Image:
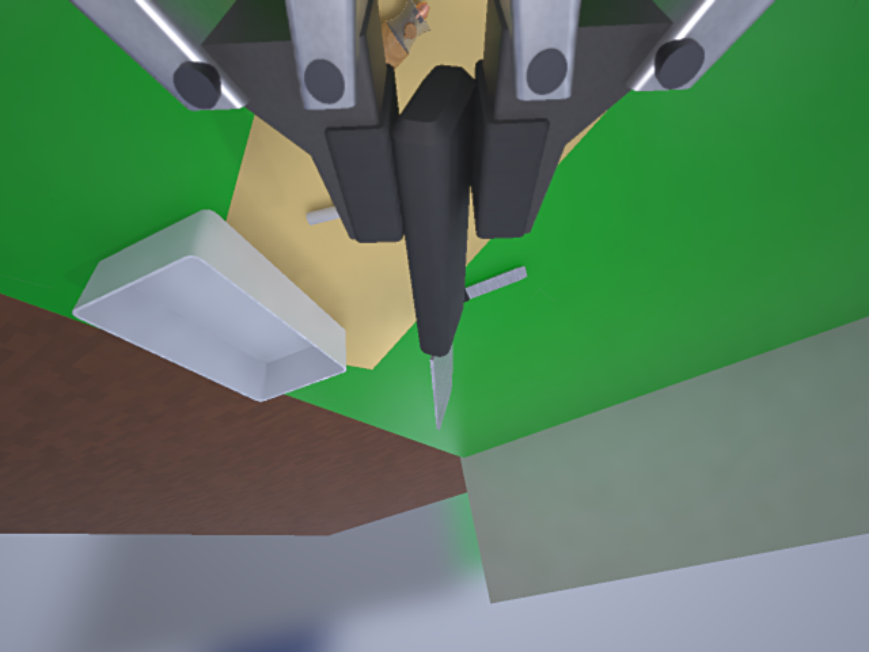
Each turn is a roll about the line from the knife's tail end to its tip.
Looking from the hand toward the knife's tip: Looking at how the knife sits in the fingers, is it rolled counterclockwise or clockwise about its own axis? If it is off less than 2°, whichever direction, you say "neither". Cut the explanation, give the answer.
clockwise

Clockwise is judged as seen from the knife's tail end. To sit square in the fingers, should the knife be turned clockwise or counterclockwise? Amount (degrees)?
18° counterclockwise
